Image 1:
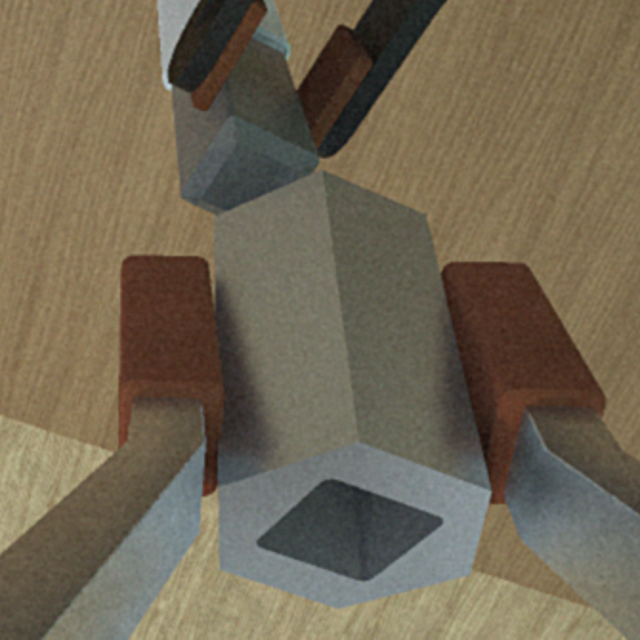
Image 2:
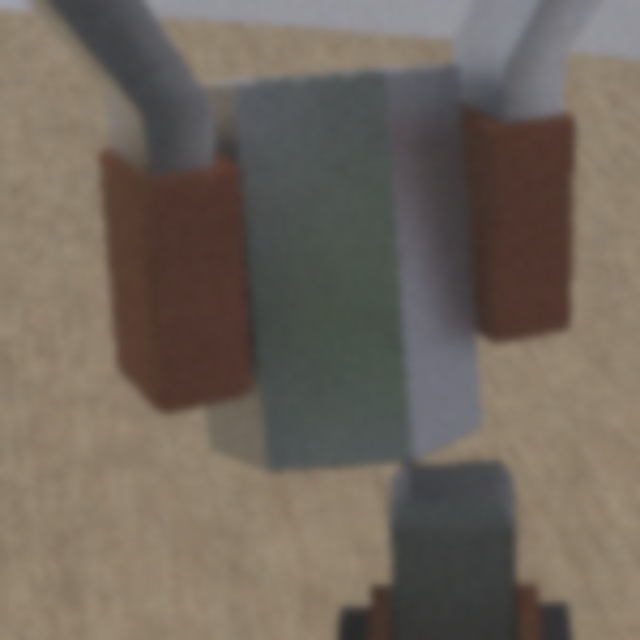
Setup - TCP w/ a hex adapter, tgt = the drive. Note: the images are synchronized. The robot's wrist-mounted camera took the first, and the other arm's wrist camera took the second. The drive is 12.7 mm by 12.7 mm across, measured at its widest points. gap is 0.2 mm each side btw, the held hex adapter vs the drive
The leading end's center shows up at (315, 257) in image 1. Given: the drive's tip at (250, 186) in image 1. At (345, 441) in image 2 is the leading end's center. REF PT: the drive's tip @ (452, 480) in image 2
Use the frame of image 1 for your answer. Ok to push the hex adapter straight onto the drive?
No. Swing the hex adapter's rear end 6° to the right and 11° nearer to the camera, pivoting on its leading end. Shift the hex adapter 5.4 mm to the left and 9.9 mm nearer to the camera. Then guide it straight on.
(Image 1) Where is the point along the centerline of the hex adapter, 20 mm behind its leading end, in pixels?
(331, 389)
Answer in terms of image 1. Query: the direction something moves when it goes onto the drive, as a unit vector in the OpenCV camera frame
[0.03, -0.47, 0.88]
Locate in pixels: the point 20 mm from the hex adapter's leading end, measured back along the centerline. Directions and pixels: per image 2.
(329, 245)
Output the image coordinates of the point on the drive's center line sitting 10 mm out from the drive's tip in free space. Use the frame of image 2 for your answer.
(451, 388)
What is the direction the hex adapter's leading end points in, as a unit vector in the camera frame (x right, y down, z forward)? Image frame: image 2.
[0.05, 0.94, 0.35]
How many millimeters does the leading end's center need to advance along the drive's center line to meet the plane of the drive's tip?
3.0 mm
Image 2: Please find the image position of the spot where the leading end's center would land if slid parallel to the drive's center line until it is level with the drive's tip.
(346, 467)
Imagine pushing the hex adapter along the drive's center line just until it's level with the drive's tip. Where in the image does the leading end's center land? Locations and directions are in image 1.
(312, 244)
